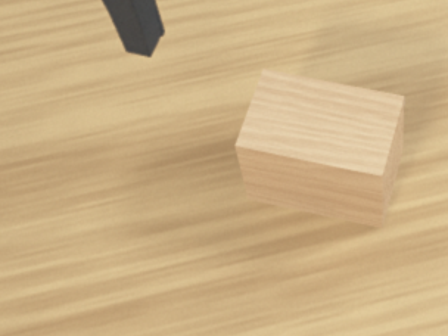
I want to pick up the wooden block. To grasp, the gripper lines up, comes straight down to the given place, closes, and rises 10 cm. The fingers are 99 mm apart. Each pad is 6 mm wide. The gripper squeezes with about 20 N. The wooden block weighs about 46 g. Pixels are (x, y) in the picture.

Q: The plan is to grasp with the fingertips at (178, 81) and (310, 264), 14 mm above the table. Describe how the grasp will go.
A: It slips out as the fingers close.
